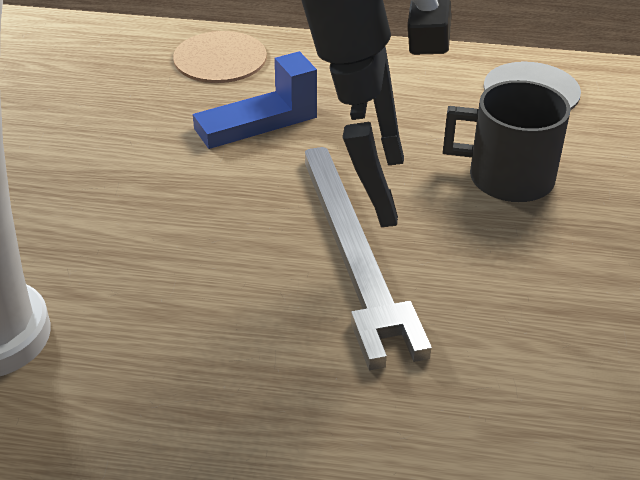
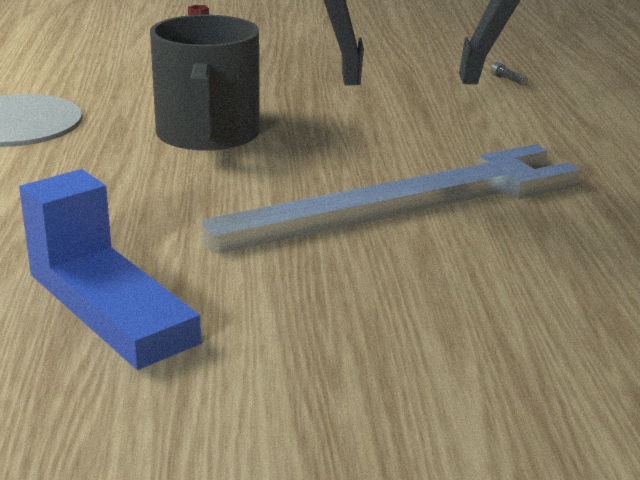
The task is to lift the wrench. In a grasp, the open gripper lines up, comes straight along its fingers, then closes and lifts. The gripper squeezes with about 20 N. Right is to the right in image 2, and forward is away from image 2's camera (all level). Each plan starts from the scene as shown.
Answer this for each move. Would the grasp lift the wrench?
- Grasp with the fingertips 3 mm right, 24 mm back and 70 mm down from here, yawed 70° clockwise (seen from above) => Yes.
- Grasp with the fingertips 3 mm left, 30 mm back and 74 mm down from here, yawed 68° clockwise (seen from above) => Yes.
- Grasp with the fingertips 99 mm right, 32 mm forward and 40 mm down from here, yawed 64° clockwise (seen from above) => No.
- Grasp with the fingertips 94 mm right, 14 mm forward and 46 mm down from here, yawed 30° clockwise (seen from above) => No.
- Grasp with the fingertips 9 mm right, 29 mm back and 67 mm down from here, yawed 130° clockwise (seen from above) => No.
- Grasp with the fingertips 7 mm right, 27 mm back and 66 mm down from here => No.
